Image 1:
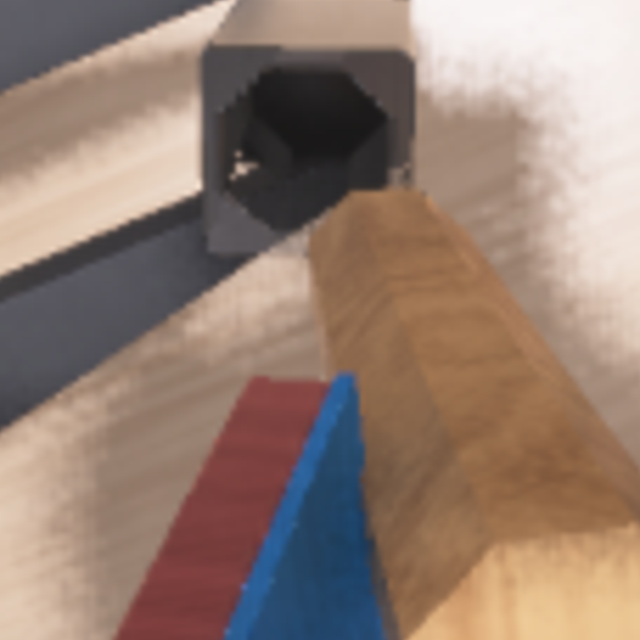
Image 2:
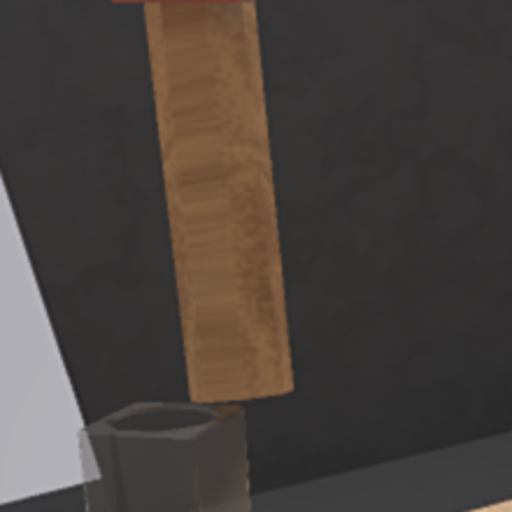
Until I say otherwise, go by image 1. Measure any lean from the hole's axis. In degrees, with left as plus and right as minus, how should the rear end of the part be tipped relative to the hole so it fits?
+5°
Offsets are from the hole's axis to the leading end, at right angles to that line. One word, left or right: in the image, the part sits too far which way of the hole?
right
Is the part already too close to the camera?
No
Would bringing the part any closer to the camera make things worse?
No
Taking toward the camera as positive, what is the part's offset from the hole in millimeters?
-9 mm
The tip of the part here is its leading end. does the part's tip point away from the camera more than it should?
yes
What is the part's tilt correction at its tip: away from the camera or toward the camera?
The tip needs 6° toward the camera.
